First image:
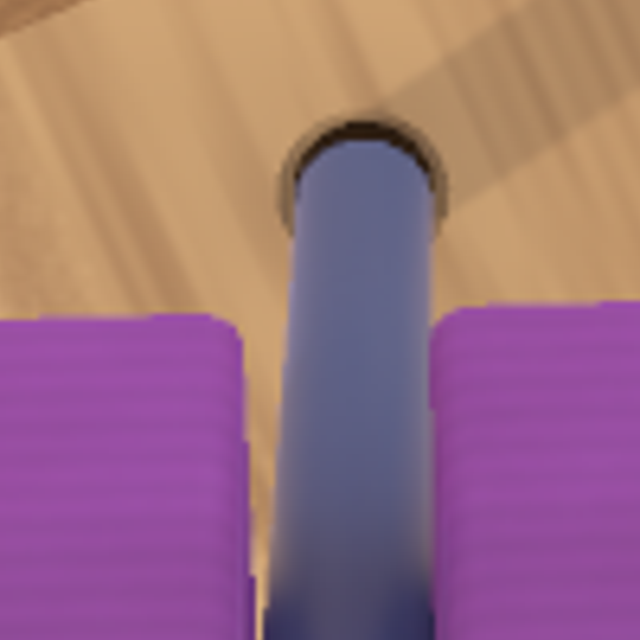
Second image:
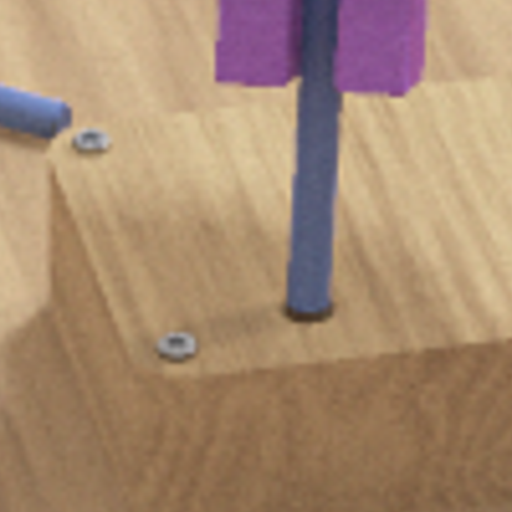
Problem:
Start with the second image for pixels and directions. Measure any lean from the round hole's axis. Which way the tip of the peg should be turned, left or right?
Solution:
It should be turned to the right.
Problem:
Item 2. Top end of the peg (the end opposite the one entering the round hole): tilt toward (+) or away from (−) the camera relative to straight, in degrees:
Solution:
-8°
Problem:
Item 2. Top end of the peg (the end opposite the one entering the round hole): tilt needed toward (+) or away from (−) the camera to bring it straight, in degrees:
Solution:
8°
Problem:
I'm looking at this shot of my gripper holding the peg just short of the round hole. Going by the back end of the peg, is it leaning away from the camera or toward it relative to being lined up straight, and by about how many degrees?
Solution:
Away from the camera, 8°
